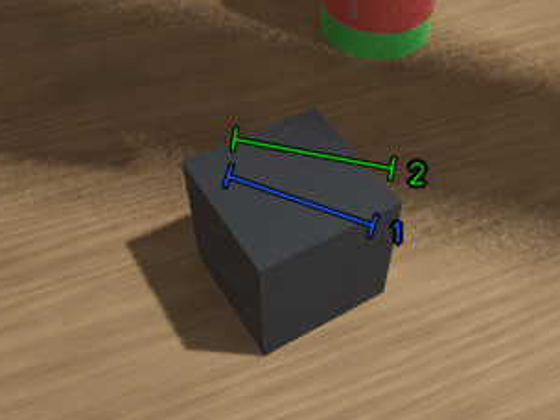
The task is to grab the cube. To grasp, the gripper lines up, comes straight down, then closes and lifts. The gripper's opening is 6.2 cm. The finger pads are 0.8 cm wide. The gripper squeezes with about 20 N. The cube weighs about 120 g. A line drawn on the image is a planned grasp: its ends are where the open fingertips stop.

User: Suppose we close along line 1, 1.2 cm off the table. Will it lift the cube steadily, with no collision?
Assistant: No.
